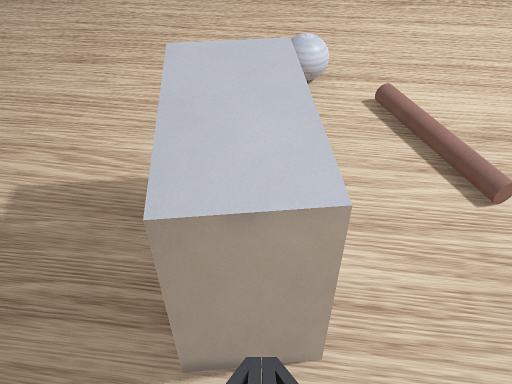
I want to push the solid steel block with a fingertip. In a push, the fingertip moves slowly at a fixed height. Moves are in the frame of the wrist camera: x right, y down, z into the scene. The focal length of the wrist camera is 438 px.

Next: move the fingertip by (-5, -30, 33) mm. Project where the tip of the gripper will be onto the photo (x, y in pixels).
(245, 261)

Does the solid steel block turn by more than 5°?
No.
